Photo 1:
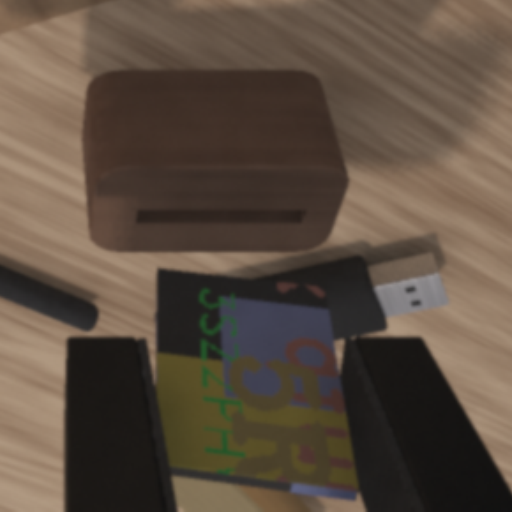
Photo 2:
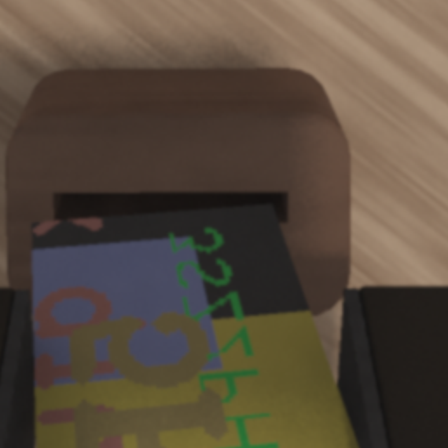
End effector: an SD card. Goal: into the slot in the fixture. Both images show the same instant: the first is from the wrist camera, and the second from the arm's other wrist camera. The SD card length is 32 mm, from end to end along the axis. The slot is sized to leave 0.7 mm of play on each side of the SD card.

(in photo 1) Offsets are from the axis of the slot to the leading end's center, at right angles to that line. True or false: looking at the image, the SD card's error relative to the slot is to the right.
True

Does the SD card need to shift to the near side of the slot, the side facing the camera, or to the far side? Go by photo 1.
near

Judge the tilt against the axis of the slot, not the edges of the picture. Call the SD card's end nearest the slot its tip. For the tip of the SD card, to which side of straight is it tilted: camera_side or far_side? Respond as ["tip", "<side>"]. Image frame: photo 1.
["tip", "far_side"]

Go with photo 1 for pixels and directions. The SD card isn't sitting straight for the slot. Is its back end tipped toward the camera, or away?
Toward

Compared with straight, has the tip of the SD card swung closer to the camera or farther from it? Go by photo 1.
farther

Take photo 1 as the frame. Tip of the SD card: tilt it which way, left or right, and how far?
5° to the left
